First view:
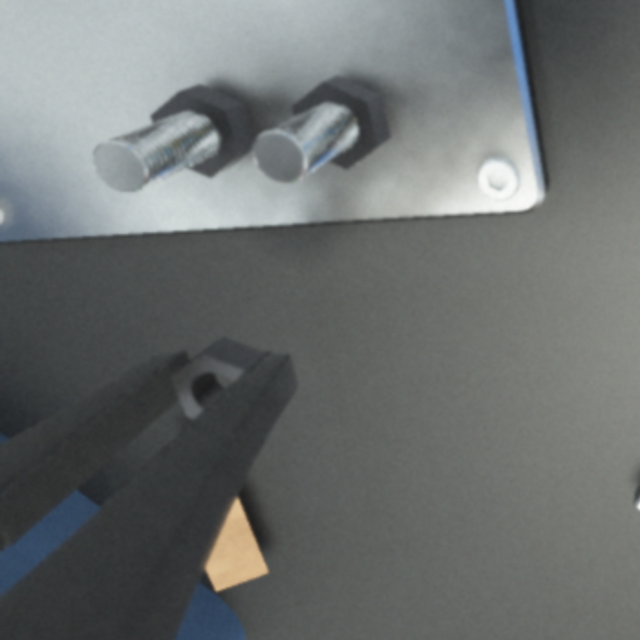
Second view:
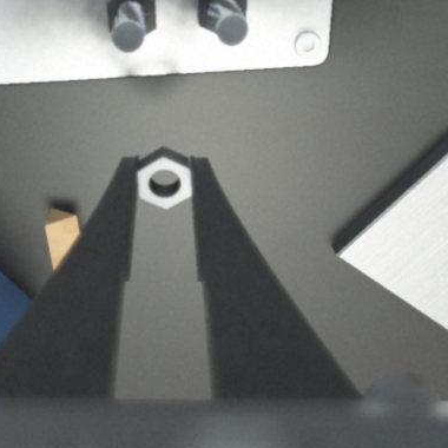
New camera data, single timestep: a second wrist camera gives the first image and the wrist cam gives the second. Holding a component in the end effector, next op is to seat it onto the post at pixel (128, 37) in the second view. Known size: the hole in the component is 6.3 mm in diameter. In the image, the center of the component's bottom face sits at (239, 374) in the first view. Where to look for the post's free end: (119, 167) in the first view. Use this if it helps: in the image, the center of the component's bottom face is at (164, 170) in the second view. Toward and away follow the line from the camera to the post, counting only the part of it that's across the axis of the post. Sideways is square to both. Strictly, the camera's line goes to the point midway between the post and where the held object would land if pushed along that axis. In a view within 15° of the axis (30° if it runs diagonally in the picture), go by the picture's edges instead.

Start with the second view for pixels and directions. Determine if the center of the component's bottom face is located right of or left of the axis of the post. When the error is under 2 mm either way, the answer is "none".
right
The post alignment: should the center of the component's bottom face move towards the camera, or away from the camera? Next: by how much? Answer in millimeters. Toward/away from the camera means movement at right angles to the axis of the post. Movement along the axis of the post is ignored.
towards, 25.8 mm
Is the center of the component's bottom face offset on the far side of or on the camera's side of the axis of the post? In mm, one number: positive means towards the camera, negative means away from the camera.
-25.8
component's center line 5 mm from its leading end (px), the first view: (218, 394)
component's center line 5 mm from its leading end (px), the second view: (164, 183)
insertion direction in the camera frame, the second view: [-0.01, -0.47, 0.88]
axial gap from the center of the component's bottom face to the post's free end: 0.2 mm
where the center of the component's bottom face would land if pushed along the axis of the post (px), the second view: (164, 170)
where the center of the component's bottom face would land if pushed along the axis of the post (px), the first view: (240, 373)
